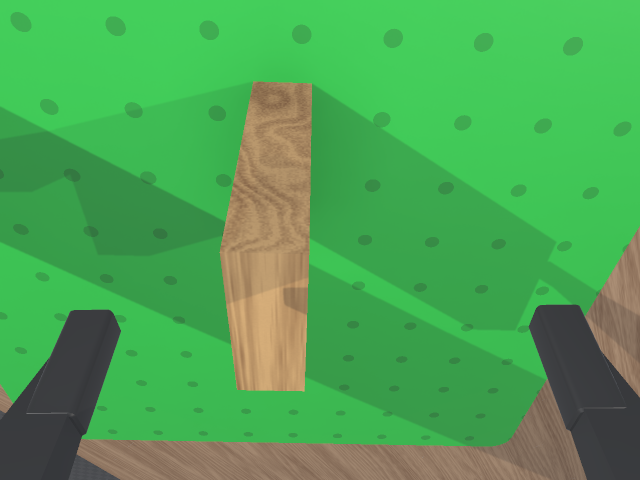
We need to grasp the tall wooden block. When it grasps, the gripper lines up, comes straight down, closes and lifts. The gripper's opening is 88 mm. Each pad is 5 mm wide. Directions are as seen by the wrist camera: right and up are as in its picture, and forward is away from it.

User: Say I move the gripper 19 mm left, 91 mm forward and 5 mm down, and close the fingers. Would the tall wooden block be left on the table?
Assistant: No.

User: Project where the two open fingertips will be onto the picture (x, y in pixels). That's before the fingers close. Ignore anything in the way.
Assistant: [158, 297] and [386, 294]

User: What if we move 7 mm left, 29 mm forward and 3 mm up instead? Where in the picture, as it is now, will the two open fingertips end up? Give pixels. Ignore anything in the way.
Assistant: [133, 291] and [462, 287]

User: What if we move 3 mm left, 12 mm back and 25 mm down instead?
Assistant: [77, 463] and [543, 459]
